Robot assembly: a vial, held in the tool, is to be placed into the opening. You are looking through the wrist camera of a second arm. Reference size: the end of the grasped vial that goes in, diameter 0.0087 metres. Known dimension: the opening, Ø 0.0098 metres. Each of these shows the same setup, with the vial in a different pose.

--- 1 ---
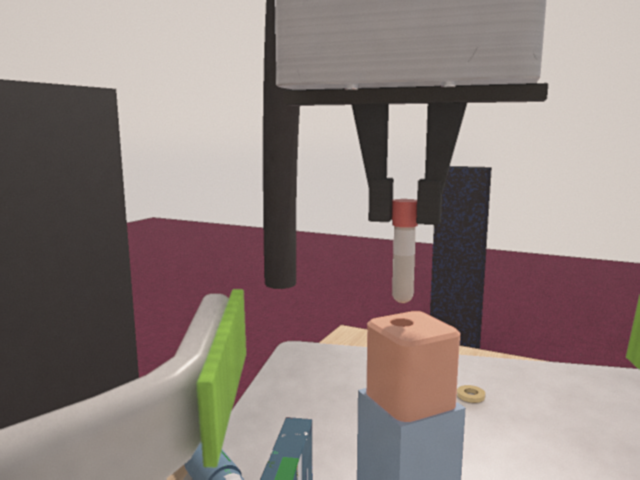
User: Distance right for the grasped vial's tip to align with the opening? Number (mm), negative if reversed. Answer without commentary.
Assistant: 0.0
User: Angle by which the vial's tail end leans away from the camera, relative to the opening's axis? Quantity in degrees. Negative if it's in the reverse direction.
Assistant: 0
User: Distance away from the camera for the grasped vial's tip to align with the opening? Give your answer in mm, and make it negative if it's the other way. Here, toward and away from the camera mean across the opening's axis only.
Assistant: 0.0
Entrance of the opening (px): x=401, y=322

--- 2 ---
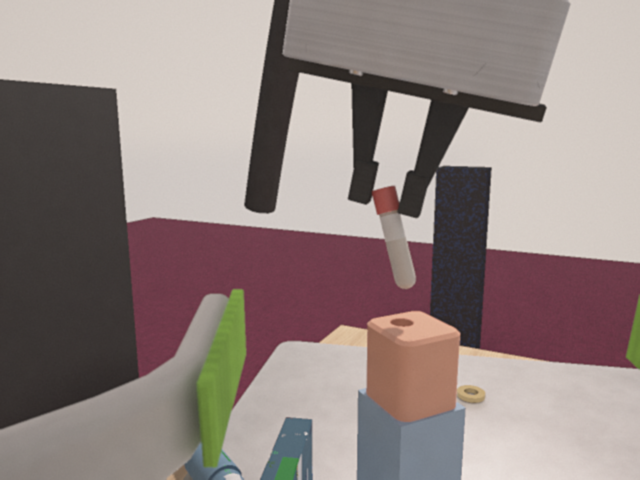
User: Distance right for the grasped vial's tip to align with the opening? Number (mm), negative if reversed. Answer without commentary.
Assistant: -2.0
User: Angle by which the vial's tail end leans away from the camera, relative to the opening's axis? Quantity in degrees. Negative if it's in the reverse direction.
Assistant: +10
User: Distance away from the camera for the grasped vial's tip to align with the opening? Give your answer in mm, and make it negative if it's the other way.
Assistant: -0.9
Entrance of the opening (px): x=401, y=322
